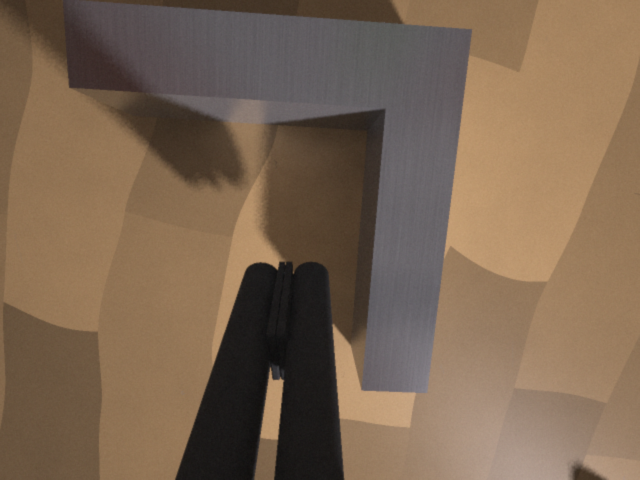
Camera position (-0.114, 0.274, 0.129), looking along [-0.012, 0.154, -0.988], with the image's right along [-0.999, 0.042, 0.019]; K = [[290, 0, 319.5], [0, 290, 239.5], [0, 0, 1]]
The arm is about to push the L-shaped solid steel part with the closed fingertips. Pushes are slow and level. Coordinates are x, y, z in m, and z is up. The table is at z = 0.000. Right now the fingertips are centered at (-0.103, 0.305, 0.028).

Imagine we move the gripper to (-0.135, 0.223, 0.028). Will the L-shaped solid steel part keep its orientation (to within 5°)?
Yes.

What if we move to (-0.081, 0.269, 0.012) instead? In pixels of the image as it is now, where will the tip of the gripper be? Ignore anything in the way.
(229, 184)
